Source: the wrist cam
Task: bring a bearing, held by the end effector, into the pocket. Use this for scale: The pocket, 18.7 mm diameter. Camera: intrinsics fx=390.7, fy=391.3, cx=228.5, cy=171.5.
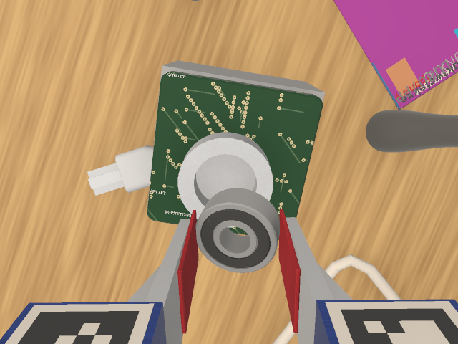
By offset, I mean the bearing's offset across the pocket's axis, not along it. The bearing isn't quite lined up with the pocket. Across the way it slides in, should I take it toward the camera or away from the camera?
away
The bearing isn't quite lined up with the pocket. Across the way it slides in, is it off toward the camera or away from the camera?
toward
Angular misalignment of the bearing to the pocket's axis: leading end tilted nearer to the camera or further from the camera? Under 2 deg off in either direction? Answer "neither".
Nearer
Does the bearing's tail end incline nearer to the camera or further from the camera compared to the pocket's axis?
Further
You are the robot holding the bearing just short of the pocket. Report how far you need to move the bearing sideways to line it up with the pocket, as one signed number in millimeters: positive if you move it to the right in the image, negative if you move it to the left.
-4.2 mm
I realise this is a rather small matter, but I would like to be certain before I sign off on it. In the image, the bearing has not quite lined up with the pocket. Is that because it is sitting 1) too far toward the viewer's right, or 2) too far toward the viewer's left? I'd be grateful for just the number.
1
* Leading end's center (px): [241, 223]
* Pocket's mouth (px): [225, 184]
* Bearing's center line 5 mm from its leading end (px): [236, 235]
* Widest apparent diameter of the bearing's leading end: 79 px
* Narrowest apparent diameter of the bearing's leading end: 65 px
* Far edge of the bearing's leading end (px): [241, 254]
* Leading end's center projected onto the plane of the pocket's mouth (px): [239, 181]
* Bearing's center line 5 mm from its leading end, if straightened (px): [241, 233]
